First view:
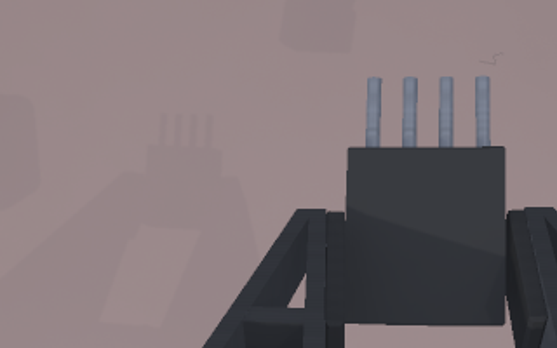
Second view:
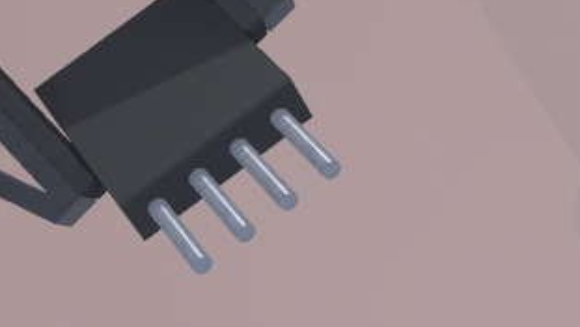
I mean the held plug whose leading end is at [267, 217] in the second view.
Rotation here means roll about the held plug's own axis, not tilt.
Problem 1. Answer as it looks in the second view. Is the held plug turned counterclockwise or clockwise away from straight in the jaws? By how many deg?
clockwise, 9°
